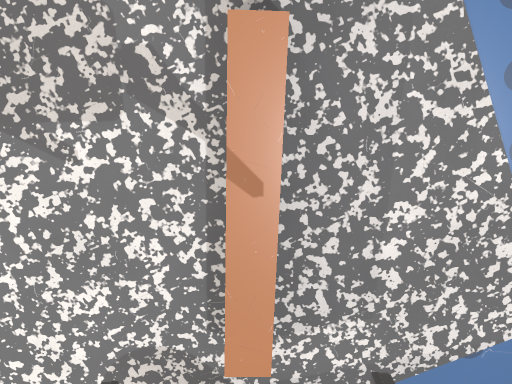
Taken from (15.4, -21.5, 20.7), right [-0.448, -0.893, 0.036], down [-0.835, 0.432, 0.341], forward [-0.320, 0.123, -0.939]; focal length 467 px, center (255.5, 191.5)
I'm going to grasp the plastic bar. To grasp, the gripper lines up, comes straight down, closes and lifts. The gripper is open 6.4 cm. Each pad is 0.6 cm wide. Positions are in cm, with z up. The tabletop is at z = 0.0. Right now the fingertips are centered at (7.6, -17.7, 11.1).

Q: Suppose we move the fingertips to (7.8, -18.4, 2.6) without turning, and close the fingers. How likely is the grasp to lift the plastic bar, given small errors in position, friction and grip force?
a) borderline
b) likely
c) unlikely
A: a

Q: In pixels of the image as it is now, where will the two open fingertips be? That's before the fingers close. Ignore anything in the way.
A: (179, 230) and (330, 226)

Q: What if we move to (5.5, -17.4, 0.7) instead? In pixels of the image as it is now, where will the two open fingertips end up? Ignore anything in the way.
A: (189, 261) and (322, 257)

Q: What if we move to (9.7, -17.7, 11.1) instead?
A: (73, 328) and (338, 320)
